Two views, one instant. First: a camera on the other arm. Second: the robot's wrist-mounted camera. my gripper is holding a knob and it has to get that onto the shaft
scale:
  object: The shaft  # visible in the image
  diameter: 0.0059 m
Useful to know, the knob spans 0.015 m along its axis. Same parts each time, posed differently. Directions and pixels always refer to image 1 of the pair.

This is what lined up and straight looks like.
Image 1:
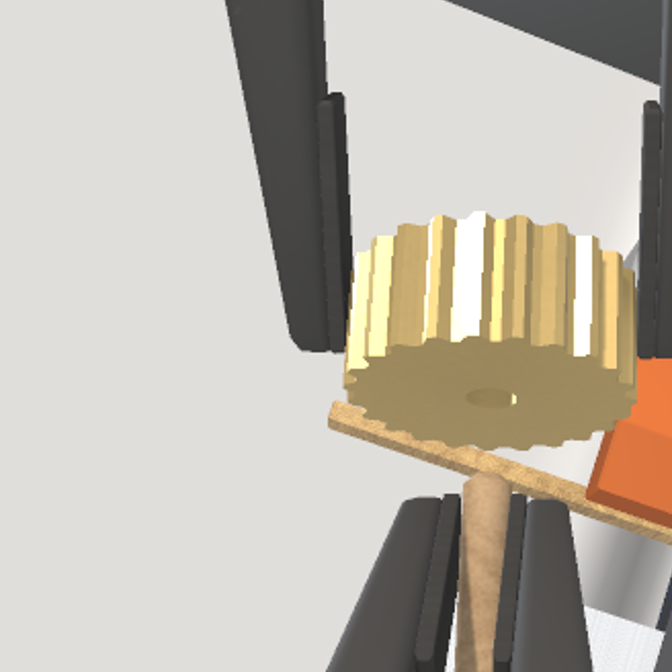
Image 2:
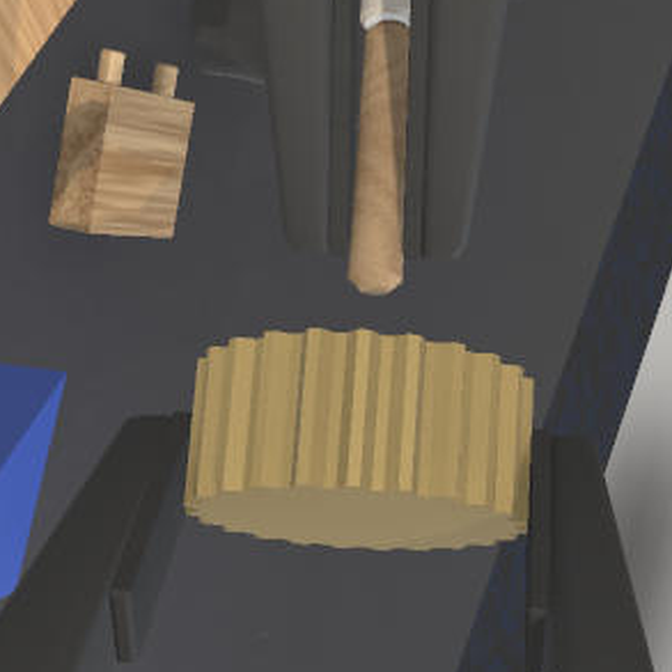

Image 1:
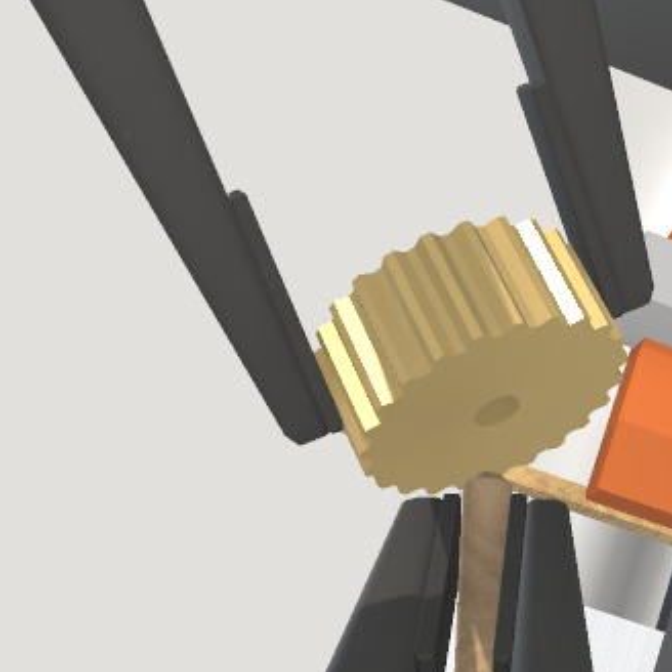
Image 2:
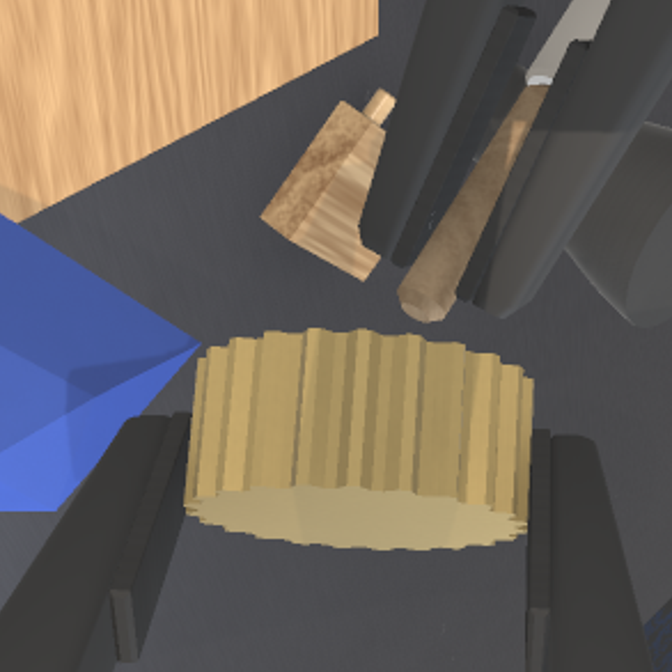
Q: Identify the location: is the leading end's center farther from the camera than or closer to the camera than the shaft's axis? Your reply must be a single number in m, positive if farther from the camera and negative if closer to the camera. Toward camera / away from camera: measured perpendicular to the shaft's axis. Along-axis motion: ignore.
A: 0.0010
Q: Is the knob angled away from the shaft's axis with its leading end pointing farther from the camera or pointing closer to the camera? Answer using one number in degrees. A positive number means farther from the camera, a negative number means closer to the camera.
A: -8
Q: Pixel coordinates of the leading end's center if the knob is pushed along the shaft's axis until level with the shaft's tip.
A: (494, 479)
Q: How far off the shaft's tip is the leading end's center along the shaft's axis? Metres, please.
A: 0.0089 m

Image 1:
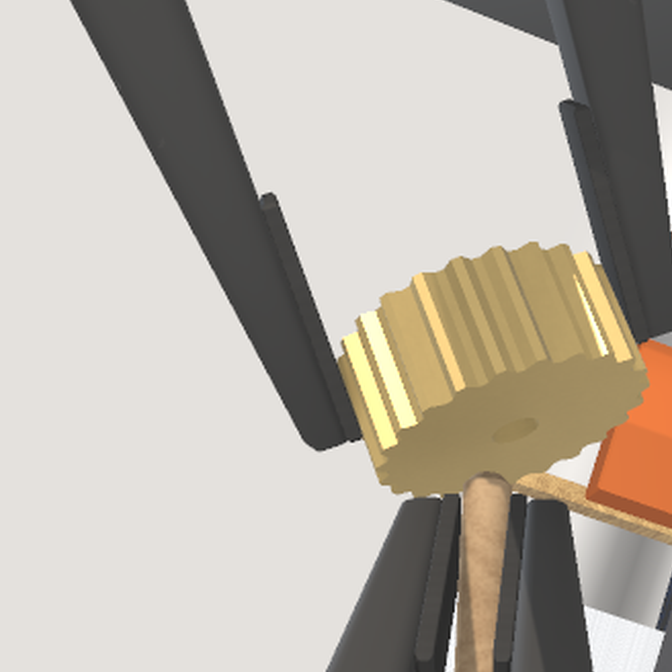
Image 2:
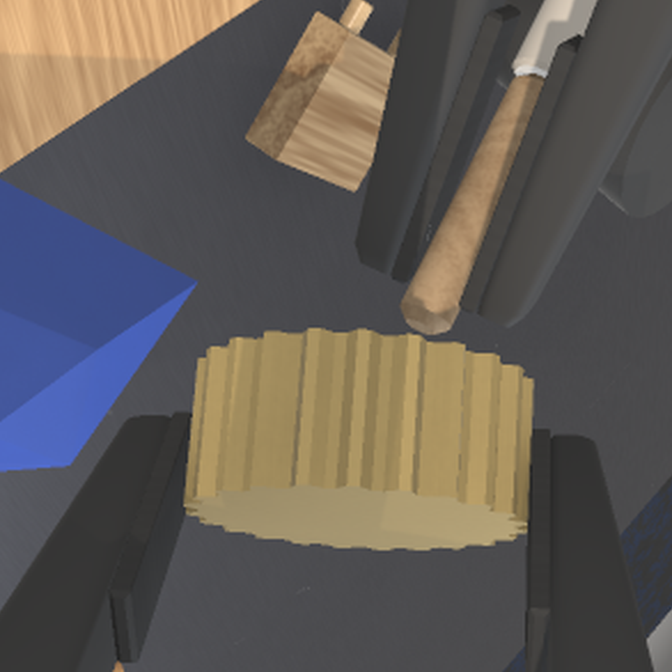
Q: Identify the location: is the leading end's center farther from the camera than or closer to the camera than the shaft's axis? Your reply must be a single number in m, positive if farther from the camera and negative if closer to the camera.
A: 0.0023
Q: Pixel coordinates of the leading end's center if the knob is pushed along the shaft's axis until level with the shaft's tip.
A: (513, 483)
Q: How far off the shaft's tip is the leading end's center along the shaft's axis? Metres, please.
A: 0.0070 m
